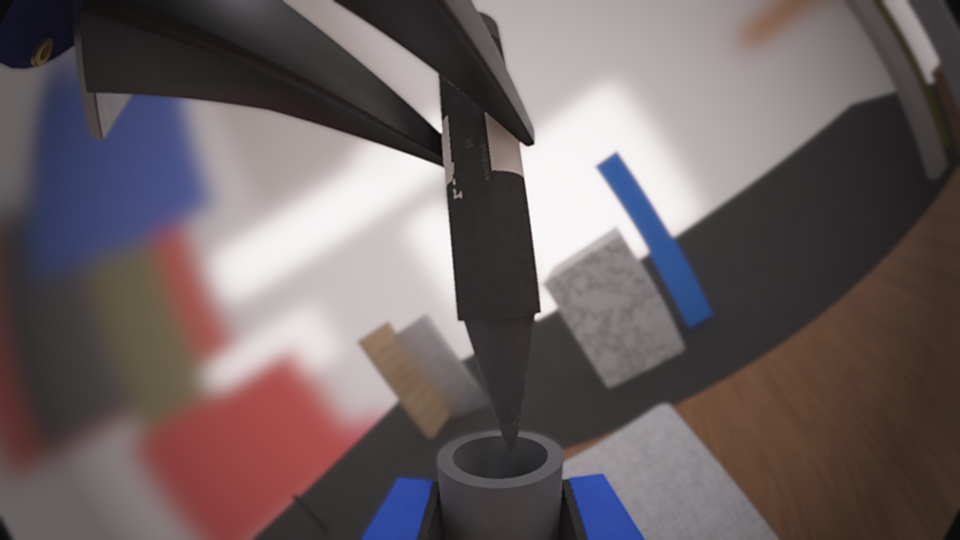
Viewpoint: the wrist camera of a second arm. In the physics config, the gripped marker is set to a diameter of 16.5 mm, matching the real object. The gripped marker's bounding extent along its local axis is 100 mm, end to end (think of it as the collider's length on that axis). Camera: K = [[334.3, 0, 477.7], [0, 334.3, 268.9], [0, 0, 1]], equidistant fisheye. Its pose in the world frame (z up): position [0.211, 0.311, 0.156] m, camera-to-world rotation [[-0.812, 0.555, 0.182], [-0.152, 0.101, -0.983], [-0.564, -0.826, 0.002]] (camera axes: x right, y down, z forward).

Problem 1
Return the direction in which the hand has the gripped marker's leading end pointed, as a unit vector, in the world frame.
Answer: [0.45, 0.19, -0.87]
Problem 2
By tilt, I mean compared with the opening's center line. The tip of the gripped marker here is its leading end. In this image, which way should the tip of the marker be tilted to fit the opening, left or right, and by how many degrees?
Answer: Left, 4 degrees
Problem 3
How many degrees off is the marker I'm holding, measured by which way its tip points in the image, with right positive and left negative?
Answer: 4°
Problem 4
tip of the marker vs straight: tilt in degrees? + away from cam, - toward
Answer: -2°
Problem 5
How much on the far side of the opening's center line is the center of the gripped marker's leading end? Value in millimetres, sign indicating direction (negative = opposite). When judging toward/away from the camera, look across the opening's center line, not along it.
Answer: 2
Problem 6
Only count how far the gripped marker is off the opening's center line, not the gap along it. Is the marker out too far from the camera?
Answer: Yes
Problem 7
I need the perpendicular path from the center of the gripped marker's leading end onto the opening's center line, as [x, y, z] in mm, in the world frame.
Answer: [1.6, 2.0, 1.4]
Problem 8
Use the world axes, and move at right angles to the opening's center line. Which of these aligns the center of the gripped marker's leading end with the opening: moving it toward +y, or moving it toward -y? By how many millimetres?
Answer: 2 mm +y
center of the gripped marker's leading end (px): (511, 449)
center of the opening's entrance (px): (500, 454)
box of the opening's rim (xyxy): [452, 435, 548, 478]
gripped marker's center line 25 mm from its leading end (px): (500, 330)
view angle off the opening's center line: 62°
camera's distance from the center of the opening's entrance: 7.0 cm
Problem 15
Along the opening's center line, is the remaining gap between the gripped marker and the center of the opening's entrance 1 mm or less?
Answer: yes
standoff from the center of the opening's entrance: 0 mm
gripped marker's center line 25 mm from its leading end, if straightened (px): (509, 330)
